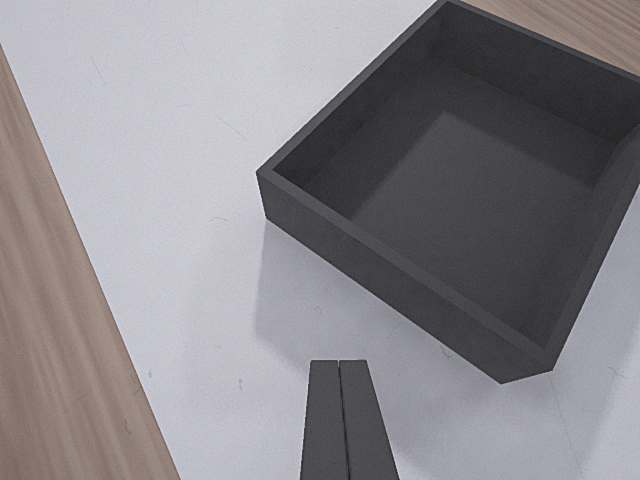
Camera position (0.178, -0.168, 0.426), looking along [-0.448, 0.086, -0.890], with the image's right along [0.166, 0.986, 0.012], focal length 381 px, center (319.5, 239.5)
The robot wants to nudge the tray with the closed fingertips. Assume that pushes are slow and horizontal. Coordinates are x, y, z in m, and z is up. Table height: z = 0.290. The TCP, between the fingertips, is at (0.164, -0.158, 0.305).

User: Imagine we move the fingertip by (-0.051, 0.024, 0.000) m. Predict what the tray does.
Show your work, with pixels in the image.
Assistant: The push goes from (338, 375) to (376, 221).
In the image, it goes mostly up.
The center of mass is at (463, 166). Projected to the push's height, it's at (467, 158).
The push's line passes left of the center of mass.
Pushing up, left of the center of mass, turns it clockwise.
Answer: It slides, and turns clockwise by about 5° (seen from above).
